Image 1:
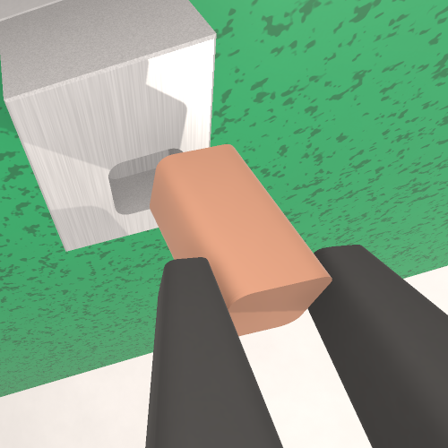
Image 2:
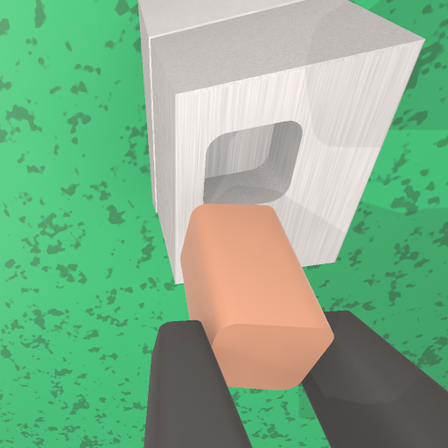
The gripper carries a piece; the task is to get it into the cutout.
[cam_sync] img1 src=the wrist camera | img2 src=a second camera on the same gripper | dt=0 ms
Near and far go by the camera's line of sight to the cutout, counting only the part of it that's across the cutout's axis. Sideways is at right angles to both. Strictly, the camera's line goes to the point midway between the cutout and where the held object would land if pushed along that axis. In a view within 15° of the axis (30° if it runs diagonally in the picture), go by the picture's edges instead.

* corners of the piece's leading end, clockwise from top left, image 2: [193, 203], [280, 205], [252, 269], [177, 266]
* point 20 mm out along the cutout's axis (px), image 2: [287, 236]
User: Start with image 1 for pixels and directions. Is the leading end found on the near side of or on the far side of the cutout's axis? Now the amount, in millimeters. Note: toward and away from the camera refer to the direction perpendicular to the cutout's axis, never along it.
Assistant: 6.0 mm to the near side
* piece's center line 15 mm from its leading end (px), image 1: [226, 241]
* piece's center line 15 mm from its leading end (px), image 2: [241, 293]
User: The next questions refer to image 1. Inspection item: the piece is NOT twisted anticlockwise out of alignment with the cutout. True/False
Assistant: True
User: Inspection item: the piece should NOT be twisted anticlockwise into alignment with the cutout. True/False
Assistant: False
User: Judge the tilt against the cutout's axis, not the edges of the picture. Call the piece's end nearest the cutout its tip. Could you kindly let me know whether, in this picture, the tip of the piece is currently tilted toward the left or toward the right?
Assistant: The tip is tilted toward the left.
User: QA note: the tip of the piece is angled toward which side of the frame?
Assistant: Left
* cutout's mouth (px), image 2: [249, 170]
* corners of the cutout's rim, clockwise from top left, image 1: [106, 166], [185, 144], [185, 199], [116, 217]
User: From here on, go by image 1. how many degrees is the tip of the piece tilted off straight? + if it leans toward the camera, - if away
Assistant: +3°
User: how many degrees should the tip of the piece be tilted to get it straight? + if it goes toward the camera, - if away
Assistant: -3°
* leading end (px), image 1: [189, 180]
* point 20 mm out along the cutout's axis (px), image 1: [176, 255]
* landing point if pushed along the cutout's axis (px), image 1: [174, 149]
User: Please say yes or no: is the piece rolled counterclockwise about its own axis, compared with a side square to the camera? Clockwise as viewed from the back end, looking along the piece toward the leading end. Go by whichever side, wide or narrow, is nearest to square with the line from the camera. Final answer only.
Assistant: no
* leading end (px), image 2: [224, 238]
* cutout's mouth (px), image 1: [148, 184]
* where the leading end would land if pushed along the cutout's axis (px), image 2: [213, 209]
